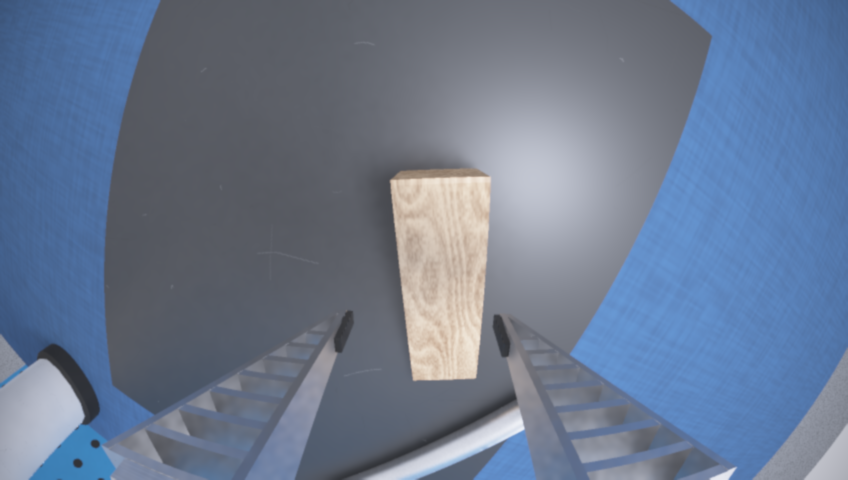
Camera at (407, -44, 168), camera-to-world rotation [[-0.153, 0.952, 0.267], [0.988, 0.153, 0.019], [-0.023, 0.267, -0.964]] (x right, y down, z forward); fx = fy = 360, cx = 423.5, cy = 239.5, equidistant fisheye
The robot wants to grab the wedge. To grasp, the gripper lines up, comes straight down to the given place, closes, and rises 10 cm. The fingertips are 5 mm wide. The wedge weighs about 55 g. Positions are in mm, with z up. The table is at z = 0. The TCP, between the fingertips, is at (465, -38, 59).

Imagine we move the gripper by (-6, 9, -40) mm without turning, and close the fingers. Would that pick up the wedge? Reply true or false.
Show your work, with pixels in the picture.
Open fingertips: (393, 265) and (501, 267)
Their height above the table: 19 mm
Way in: clear.
The fingers overlap it by 10 mm from their tips.
Width at the pads: 35 mm
Once gripped, the pads press on it head-on.
Weight: about 55 g
Center of mass: (442, 262), 1 mm horizontally from the middle of where it's gripped
The pads can hold that.
Answer: true
